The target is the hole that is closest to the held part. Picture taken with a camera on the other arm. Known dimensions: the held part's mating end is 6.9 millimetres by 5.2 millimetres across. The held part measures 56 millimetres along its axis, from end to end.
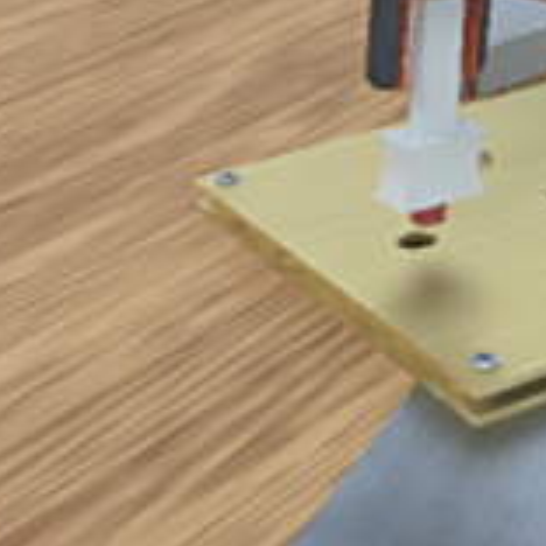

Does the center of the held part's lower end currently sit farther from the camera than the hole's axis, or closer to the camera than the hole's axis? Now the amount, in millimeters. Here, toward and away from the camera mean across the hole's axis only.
3 mm closer

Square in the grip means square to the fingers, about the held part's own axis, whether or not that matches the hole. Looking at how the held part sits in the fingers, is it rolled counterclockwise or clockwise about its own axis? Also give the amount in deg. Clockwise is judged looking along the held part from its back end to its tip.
Can't tell exactly from this view: probably between 23° clockwise and 20° counterclockwise. I'd look again from closer, or from another side.

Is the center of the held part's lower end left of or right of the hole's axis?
right

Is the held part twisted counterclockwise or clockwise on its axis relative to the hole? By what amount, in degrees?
Unclear from this view: probably between 34° clockwise and 9° counterclockwise. I'd look again from closer, or from another side.

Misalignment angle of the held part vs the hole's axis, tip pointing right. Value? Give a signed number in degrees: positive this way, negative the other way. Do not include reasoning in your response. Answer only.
-3

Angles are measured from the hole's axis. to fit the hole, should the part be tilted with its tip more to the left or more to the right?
right

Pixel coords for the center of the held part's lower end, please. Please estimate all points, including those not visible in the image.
(428, 220)

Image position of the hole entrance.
(416, 240)

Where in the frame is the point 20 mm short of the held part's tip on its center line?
(433, 117)

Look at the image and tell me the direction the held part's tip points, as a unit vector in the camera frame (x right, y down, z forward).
[0.02, 0.88, 0.47]

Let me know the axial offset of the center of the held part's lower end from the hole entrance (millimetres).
6

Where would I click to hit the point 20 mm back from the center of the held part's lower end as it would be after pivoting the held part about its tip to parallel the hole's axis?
(428, 118)

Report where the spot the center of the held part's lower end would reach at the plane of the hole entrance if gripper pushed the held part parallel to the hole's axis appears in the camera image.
(428, 247)
